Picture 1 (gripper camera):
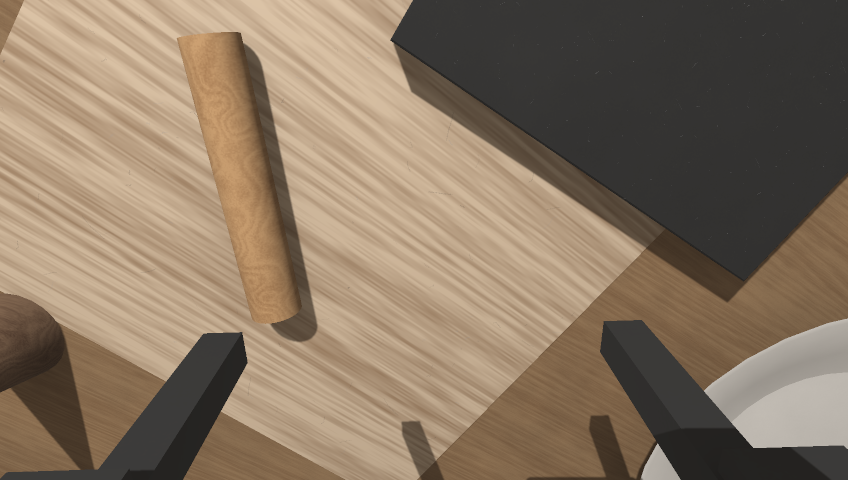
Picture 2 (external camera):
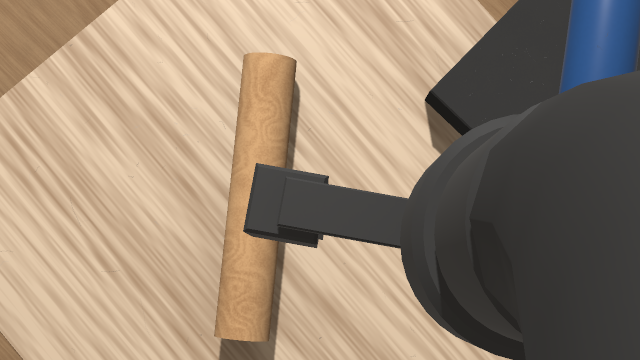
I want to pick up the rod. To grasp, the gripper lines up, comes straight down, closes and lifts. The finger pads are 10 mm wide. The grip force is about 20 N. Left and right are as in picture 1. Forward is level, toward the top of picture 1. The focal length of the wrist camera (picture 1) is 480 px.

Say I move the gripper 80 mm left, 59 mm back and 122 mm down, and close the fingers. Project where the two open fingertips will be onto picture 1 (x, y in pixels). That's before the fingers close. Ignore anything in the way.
(187, 315) and (363, 310)

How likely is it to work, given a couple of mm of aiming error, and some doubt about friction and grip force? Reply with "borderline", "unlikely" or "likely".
borderline
